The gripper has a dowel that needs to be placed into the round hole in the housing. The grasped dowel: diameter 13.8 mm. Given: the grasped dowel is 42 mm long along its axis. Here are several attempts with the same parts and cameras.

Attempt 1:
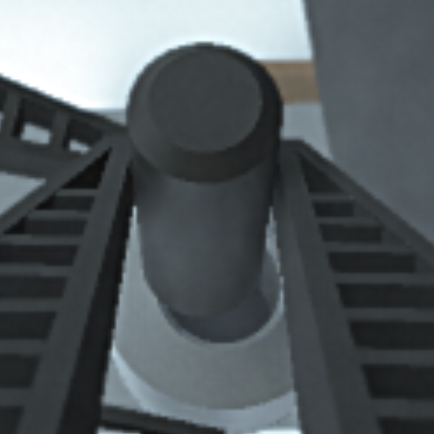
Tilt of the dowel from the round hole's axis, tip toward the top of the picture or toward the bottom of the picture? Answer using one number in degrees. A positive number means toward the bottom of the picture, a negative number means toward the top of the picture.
4

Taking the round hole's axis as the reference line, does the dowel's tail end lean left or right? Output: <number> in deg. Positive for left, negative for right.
0

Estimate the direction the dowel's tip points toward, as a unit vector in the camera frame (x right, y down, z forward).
[0.03, 0.47, 0.88]

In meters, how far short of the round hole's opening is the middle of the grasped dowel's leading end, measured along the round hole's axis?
Can't tell exactly when looking along the axis: roughly 0.0010 to 0.0180 m. A look from the side would help.

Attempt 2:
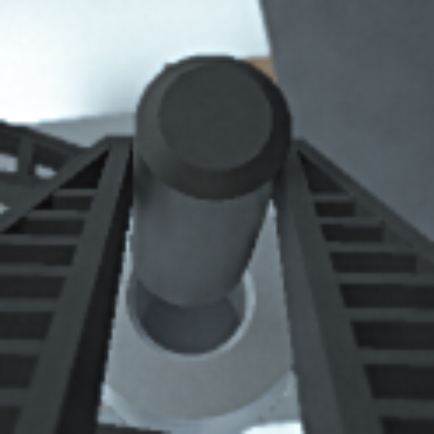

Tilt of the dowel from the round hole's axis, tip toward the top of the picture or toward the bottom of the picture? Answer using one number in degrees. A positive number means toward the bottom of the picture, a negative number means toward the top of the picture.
0

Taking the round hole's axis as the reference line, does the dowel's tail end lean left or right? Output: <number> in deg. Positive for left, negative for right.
-3

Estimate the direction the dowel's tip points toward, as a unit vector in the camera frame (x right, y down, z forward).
[-0.02, 0.41, 0.91]

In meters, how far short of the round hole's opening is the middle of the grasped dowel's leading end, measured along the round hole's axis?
Can't tell exactly when looking along the axis: roughly 0.0070 to 0.0240 m. A look from the side would help.

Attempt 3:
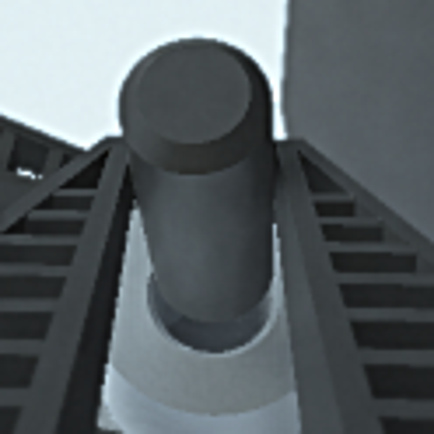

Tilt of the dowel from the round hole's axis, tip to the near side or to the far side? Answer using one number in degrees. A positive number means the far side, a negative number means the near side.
5

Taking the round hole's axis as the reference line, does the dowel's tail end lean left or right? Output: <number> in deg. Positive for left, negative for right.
4

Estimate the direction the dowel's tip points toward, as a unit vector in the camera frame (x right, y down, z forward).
[0.09, 0.50, 0.86]

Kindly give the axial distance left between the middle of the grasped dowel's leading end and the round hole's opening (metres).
0.0064

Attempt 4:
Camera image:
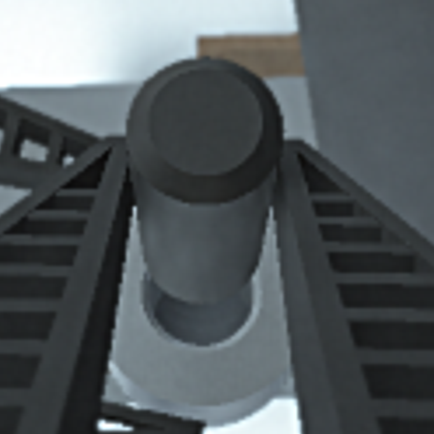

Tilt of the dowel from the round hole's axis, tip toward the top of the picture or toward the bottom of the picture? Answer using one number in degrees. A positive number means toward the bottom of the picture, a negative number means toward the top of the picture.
0

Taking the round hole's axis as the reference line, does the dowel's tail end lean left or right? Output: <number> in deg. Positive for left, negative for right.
0

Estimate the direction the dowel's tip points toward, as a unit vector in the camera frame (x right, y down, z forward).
[0.03, 0.39, 0.92]

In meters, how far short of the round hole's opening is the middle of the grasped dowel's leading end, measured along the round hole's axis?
Can't tell exactly when looking along the axis: roughly 0.0180 to 0.0360 m. A look from the side would help.

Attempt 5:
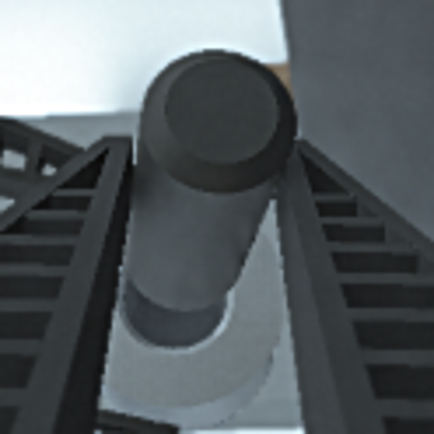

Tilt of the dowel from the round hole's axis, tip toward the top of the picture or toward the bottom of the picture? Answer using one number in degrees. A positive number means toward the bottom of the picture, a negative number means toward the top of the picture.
2

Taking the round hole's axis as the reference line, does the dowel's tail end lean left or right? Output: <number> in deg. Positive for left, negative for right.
-5

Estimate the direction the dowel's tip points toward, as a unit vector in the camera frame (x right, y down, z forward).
[-0.06, 0.43, 0.90]

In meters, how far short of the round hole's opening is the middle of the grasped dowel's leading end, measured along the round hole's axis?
Can't tell exactly when looking along the axis: roughly 0.0200 to 0.0380 m. A look from the side would help.

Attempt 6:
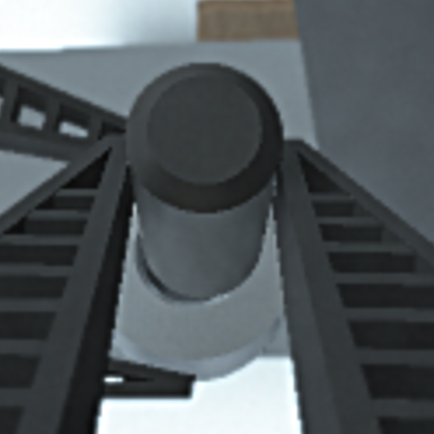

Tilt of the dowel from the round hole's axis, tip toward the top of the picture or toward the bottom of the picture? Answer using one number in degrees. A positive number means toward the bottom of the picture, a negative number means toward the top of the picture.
0

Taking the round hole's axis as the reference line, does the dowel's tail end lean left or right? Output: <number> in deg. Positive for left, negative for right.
0

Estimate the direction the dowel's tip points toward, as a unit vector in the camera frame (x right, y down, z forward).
[0.03, 0.36, 0.93]

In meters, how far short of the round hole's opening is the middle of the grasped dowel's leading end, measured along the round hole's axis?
Can't tell exactly when looking along the axis: roughly 0.0230 to 0.0420 m. A look from the side would help.

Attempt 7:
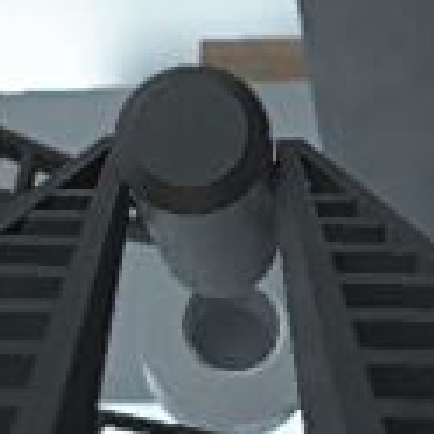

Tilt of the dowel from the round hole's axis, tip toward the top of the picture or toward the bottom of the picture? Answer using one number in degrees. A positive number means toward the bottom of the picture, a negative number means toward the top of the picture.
-2

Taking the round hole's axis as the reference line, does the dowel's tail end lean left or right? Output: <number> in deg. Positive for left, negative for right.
5

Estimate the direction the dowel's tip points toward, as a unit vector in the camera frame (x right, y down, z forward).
[0.11, 0.35, 0.93]

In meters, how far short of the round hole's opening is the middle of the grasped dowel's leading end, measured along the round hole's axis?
Can't tell exactly when looking along the axis: roughly 0.0450 to 0.0660 m. A look from the side would help.

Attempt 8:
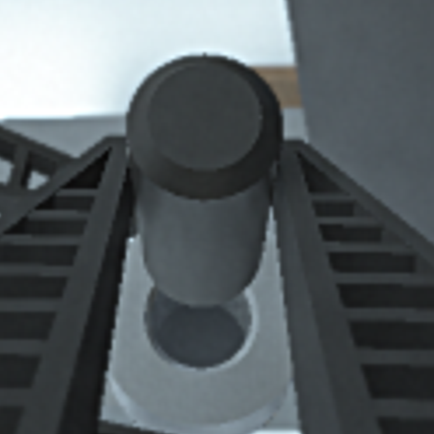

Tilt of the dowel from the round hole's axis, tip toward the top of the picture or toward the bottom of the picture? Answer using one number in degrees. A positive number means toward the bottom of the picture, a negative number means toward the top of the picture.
0

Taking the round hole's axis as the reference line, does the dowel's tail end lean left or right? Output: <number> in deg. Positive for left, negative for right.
0

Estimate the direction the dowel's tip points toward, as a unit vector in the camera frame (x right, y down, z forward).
[0.03, 0.41, 0.91]

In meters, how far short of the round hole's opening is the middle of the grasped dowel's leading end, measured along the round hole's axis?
Can't tell exactly when looking along the axis: roughly 0.0270 to 0.0460 m. A look from the side would help.
